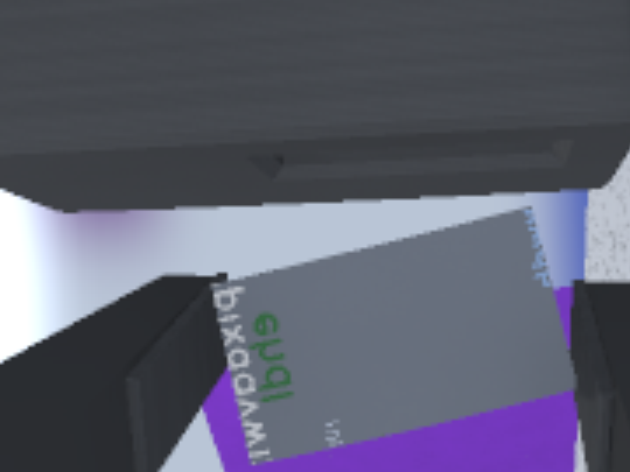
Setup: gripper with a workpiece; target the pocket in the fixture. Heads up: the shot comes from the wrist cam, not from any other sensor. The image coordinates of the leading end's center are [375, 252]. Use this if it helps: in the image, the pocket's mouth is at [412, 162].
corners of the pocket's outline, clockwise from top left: [262, 158], [558, 143], [552, 165], [283, 178]
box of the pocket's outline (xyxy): [262, 143, 558, 178]
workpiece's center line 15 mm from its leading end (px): [403, 369]
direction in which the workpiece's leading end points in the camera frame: [-0.23, -0.94, 0.23]
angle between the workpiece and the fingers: 69°
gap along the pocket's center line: 15.9 mm
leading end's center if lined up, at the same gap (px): [416, 268]
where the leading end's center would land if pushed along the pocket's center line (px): [371, 129]
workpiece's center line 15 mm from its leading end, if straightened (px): [379, 372]

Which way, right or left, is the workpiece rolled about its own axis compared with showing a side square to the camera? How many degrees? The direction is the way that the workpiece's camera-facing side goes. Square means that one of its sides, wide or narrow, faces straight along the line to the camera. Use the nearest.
left, 4°

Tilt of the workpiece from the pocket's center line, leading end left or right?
left

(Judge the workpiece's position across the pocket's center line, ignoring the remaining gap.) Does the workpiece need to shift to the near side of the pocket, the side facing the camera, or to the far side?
far
